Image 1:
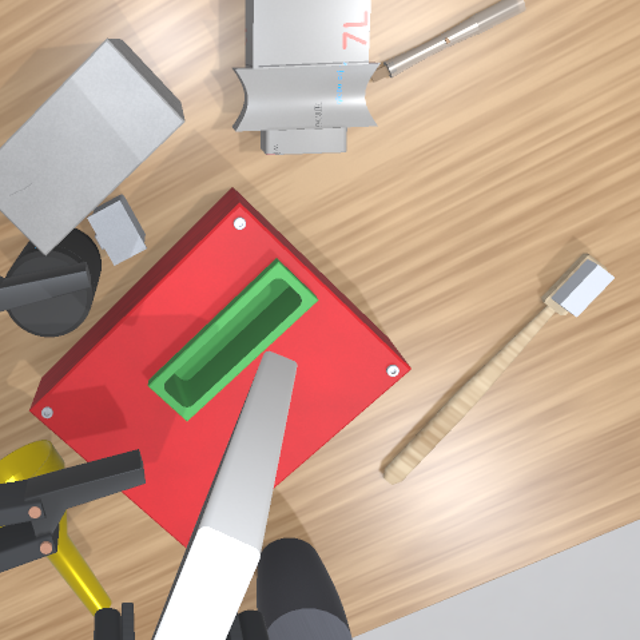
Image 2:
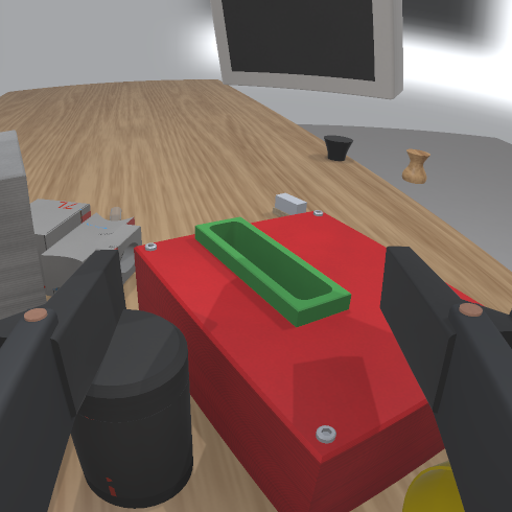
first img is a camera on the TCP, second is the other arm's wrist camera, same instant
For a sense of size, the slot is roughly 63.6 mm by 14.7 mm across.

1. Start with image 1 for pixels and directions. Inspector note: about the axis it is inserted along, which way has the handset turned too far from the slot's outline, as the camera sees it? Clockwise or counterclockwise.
counterclockwise
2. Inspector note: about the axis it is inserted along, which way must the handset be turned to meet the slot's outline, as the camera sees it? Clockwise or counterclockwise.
clockwise
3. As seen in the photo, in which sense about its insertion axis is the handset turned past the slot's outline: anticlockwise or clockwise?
anticlockwise
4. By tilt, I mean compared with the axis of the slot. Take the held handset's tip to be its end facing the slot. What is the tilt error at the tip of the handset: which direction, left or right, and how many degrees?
Right, 9°
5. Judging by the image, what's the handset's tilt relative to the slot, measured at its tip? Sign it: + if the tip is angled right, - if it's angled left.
9°
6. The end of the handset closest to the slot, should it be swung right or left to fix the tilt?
It should be swung left.
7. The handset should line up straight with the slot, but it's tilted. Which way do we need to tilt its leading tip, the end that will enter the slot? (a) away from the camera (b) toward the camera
b
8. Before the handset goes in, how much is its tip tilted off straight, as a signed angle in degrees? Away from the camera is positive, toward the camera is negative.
+9°
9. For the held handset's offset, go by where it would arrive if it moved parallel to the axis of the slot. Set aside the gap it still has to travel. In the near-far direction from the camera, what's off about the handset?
It's too far from the camera.
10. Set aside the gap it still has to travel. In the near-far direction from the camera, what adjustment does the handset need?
Move it nearer the camera.
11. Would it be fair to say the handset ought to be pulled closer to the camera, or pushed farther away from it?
pulled
